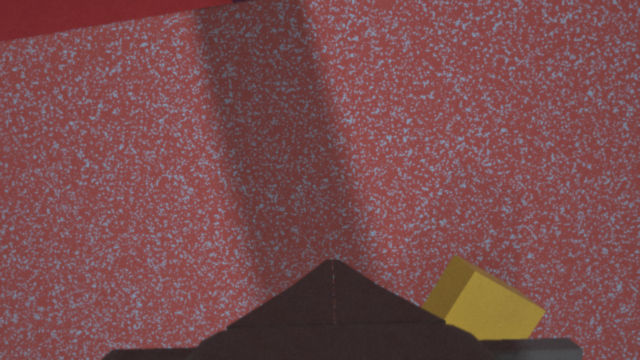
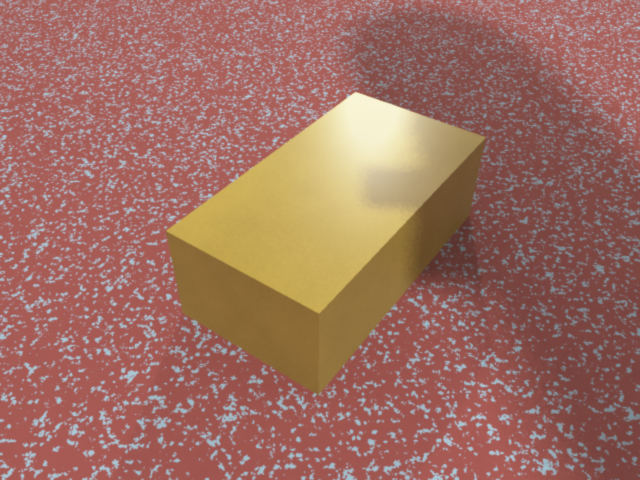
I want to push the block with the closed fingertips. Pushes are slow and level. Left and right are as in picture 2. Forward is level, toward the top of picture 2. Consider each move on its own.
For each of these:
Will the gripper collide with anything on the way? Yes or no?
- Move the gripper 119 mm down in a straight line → Yes
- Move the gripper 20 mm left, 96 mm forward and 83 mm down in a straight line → No
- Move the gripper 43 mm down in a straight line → No
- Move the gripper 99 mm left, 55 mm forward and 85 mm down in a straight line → Yes
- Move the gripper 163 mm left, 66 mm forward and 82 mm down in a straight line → Yes
